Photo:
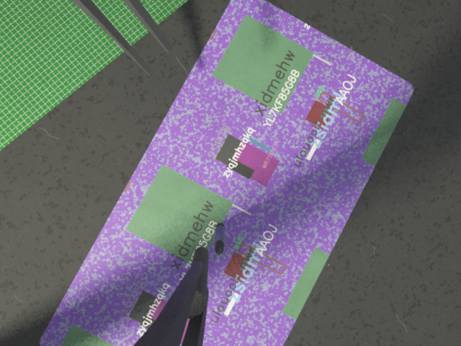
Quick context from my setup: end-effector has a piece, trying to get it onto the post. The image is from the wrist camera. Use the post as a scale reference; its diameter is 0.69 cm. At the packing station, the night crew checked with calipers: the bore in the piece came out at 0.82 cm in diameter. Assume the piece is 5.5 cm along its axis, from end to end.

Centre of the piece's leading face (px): (201, 254)
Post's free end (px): (219, 253)
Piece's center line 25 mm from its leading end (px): (198, 271)
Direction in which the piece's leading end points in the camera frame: [-0.09, 0.03, 1.00]
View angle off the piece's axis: 20°
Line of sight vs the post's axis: 21°
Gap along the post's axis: 1 mm
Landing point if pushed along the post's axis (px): (201, 253)
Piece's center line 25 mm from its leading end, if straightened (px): (196, 271)
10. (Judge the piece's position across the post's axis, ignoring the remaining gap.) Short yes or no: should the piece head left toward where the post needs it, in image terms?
No
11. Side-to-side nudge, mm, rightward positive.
12 mm
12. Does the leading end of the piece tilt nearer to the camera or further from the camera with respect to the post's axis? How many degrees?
1° further
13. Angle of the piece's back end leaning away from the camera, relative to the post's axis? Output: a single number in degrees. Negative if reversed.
-1
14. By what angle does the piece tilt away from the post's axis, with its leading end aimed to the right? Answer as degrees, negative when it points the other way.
-3
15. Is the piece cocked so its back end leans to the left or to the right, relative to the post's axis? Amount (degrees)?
3° right
